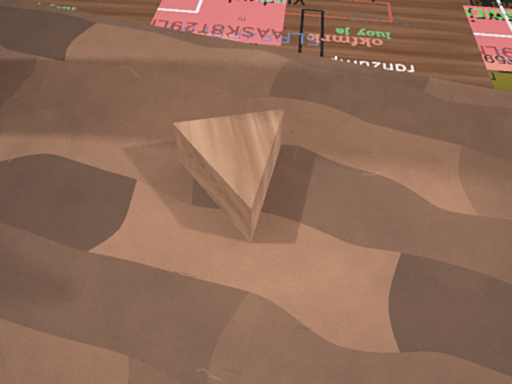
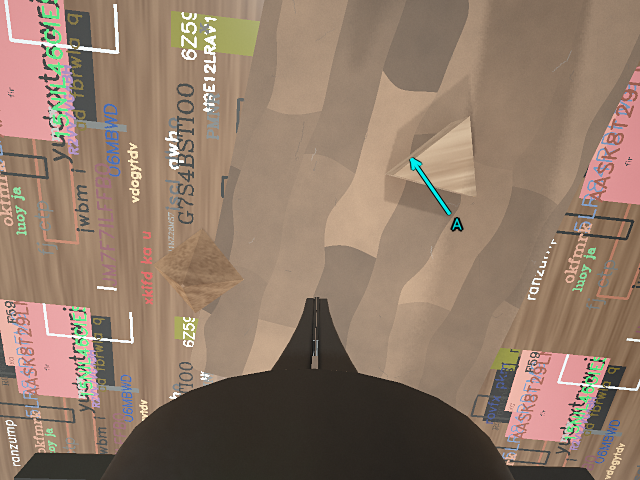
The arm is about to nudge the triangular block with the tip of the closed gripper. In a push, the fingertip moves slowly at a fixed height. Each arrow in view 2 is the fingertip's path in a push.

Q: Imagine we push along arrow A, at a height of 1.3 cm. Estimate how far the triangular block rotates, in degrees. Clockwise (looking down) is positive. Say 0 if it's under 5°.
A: 23
